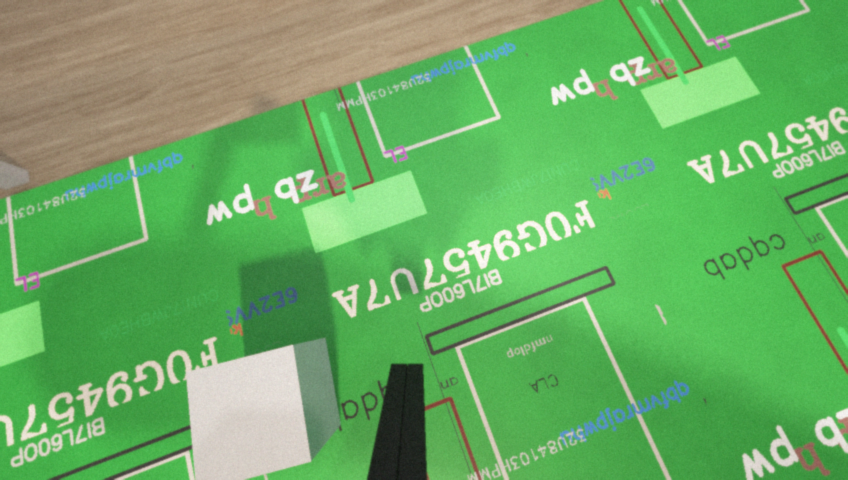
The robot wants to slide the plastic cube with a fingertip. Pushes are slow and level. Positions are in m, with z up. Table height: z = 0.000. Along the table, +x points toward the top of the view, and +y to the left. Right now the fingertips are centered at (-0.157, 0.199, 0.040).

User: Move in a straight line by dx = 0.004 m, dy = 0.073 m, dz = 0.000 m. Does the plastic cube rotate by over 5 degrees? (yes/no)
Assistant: yes
